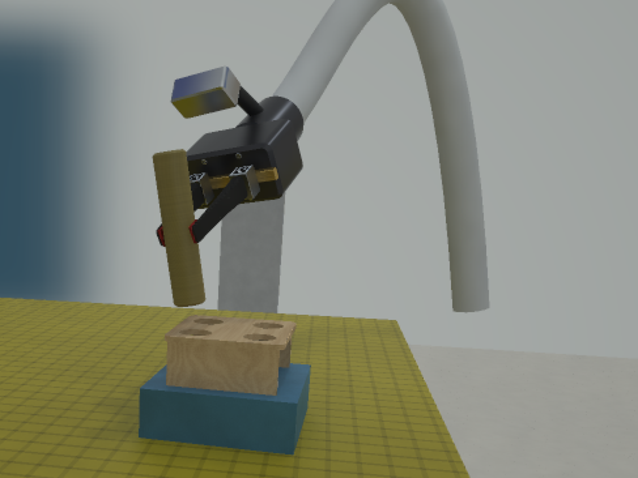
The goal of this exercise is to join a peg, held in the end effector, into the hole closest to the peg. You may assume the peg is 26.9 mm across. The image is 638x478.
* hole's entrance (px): (195, 332)
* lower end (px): (190, 304)
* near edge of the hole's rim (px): (195, 335)
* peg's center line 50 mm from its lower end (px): (181, 243)
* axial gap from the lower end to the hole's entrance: 23.1 mm
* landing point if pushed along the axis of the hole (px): (189, 331)
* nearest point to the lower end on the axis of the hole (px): (196, 304)
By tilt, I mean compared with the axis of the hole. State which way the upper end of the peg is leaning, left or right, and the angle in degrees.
Left, 10 degrees
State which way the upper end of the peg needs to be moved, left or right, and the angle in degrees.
Right, 10 degrees
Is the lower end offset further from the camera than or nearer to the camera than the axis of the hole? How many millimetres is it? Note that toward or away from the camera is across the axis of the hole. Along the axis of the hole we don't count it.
Hard to tell from this view: probably between 9.0 mm nearer and 15.0 mm further. A closer look or another angle would help.
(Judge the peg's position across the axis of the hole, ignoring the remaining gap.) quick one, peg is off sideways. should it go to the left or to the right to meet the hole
to the right
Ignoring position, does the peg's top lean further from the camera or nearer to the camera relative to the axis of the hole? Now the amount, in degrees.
0°
